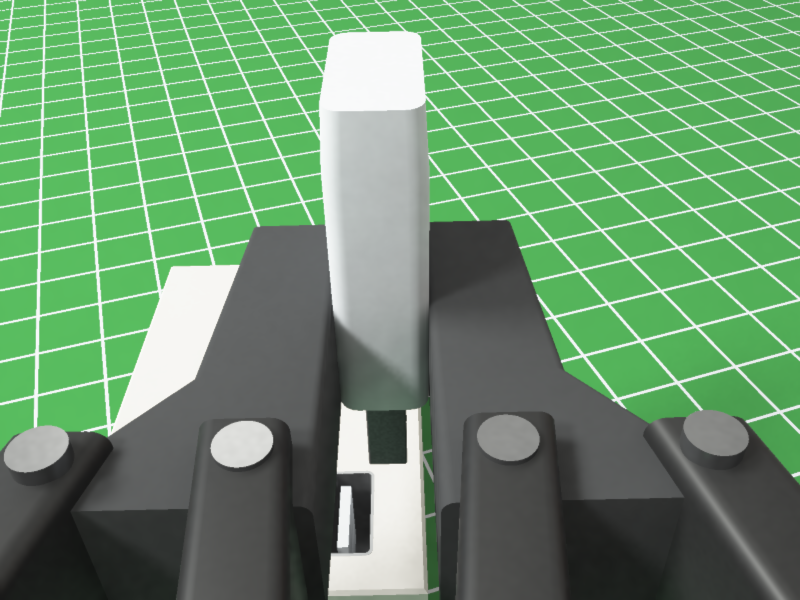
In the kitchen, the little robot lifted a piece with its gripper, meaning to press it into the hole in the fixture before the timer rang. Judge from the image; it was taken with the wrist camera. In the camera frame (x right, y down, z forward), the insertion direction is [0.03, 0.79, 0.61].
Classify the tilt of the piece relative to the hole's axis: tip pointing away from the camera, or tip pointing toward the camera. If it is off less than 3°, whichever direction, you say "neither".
neither
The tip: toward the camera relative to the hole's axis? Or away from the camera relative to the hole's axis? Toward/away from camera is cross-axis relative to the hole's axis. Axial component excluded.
away
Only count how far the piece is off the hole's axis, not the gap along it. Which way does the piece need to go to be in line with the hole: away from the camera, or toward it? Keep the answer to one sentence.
It needs to go toward the camera.
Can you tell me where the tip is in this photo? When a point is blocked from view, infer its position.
(388, 427)
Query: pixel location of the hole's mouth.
(351, 511)
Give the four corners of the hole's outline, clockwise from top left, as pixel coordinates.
(333, 473), (371, 473), (369, 553), (328, 554)
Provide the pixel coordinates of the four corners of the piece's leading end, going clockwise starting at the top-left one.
(370, 393), (406, 392), (407, 465), (368, 466)
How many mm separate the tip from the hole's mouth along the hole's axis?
13 mm
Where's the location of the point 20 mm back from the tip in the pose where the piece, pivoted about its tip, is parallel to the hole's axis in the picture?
(382, 298)
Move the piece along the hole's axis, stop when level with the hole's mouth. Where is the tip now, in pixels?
(391, 495)
